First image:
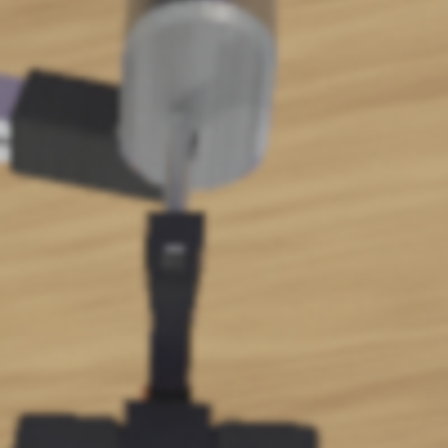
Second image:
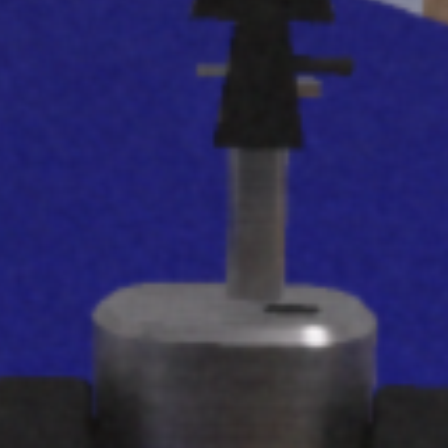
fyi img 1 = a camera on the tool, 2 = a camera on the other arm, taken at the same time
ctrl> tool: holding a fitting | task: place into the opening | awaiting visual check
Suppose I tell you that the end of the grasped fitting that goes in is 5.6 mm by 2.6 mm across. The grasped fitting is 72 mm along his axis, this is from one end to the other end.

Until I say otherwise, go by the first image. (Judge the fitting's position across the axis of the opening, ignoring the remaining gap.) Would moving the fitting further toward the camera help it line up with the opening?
No
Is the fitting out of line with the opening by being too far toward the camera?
Yes
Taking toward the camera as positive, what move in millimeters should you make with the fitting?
-3.6 mm
